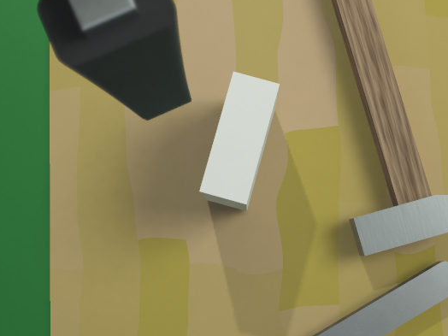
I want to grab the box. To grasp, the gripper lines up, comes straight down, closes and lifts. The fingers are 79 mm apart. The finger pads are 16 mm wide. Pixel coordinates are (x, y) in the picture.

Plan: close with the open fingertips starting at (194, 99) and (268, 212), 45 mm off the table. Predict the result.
It's held firmly, and lifts cleanly.
